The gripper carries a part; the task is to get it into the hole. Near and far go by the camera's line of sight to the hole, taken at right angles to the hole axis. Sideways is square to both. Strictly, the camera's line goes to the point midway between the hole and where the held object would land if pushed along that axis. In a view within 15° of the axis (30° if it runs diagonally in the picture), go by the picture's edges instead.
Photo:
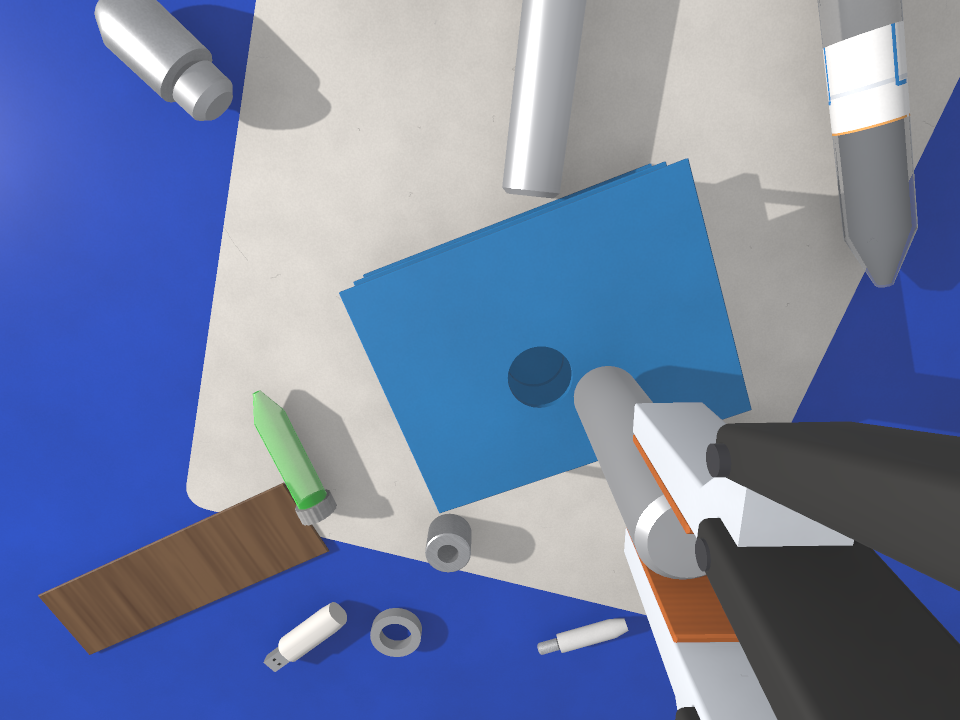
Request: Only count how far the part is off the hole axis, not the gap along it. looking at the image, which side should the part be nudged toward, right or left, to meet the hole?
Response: left
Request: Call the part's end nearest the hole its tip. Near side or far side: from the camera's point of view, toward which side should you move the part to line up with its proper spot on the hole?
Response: Near side
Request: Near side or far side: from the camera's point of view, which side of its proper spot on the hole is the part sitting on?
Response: Far side
